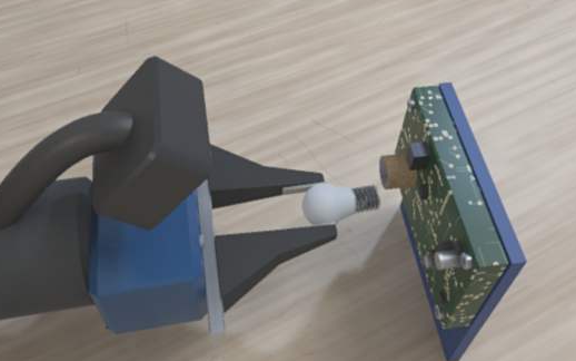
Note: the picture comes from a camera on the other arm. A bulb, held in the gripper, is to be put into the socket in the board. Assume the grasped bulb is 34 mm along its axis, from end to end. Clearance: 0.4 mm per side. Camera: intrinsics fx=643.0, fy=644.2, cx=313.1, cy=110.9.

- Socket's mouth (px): [383, 172]
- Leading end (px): [376, 197]
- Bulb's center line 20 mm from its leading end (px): [334, 203]
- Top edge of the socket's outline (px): [382, 158]
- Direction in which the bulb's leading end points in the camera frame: [0.97, -0.13, 0.20]
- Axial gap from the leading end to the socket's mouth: 4.2 mm
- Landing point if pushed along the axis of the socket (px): [385, 196]
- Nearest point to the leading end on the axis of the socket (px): [374, 173]
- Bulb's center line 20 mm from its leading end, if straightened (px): [333, 201]

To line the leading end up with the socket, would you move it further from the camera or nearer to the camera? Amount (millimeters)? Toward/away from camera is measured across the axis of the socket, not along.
2.5 mm nearer

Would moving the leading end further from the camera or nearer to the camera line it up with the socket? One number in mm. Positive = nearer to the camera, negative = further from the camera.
2.5

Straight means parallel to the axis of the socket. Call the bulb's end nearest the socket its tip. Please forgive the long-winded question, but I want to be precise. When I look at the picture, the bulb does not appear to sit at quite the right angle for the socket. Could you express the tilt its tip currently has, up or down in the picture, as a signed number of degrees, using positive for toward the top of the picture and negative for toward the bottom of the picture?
+3°

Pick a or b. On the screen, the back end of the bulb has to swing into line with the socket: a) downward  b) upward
b

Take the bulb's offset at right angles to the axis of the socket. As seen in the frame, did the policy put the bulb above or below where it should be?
Below
